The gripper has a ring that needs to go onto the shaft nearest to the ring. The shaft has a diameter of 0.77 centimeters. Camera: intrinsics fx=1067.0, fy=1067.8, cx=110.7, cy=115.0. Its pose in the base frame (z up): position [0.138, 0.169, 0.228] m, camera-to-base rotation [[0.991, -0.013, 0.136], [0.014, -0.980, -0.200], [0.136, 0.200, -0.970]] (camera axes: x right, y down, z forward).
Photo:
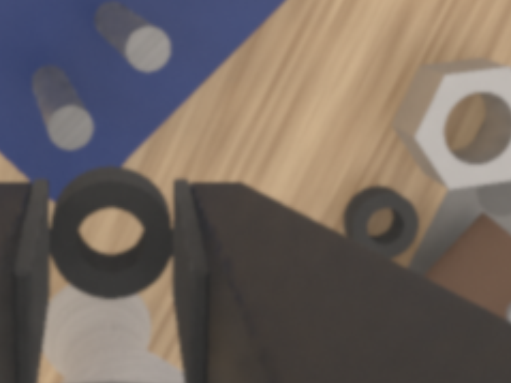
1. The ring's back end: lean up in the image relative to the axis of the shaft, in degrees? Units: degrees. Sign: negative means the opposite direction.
-2
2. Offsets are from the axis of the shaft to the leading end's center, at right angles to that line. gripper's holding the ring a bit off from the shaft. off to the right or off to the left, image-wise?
to the right
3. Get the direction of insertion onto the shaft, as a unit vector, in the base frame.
[0.00, 0.00, -1.00]
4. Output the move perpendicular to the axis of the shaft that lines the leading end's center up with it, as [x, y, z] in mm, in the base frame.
[-0.8, 2.9, 0.0]
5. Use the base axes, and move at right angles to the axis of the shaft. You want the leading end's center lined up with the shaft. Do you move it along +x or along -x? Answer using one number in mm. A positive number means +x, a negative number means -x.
-1
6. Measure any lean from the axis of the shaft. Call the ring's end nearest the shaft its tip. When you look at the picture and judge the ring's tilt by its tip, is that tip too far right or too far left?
The tip is too far right.
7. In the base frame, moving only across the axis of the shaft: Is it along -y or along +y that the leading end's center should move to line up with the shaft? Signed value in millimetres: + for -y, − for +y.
-3
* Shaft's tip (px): (70, 127)
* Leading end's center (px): (111, 222)
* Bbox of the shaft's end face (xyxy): [48, 106, 92, 149]
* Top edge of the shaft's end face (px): (70, 105)
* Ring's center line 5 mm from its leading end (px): (111, 236)
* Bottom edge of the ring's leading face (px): (111, 278)
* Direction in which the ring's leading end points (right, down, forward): [0.00, -0.24, 0.97]
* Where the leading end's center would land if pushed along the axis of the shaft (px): (75, 143)
